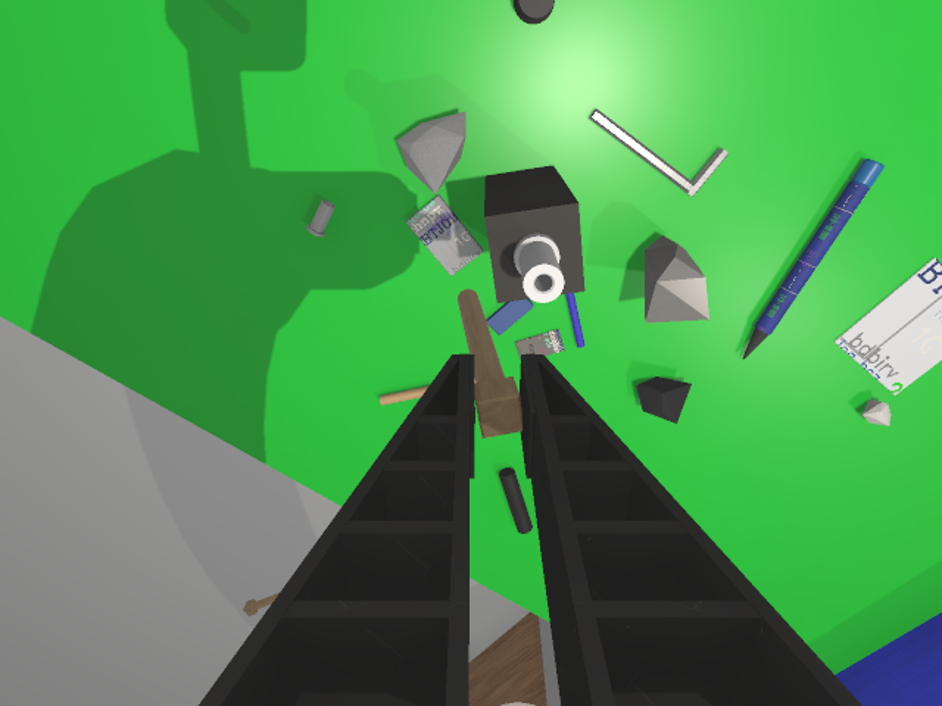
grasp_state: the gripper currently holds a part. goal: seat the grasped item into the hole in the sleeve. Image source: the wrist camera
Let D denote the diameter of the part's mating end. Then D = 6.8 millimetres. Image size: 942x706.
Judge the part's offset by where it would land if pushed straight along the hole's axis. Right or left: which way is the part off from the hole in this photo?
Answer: It's off to the left.
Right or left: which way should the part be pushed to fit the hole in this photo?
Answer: It should be pushed to the right.
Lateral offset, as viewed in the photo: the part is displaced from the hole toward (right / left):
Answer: Left
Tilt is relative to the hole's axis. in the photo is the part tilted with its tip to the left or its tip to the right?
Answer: left
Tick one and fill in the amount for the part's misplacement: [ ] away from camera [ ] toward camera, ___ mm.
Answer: Toward camera, 11.9 mm
